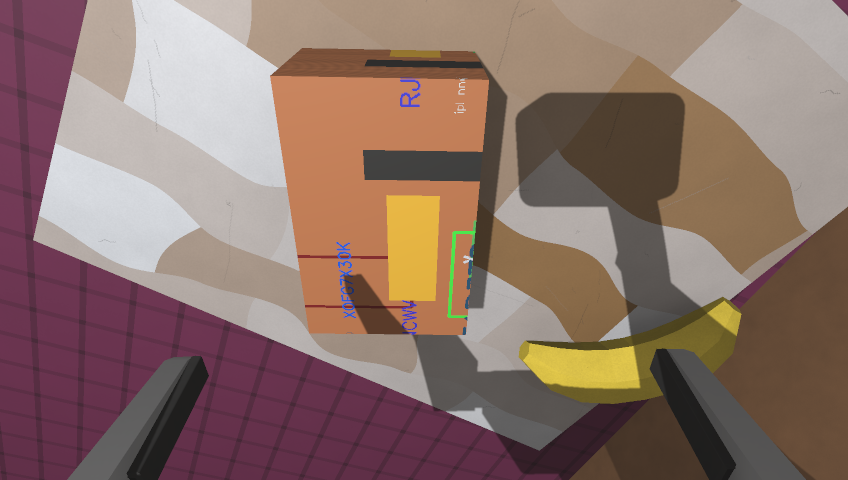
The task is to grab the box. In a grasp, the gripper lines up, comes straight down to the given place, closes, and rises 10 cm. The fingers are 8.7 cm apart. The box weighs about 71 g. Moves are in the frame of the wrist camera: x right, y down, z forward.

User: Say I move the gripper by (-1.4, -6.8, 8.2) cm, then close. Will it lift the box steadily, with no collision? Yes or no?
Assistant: Yes

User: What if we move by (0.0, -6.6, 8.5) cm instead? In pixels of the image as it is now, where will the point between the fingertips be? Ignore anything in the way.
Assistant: (426, 128)

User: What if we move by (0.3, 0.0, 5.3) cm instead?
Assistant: (435, 316)

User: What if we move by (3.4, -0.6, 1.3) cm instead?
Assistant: (579, 318)

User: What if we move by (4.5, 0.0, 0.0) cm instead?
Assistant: (659, 361)

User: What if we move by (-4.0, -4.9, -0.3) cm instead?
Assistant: (216, 106)

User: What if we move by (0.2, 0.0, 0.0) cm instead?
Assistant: (438, 361)
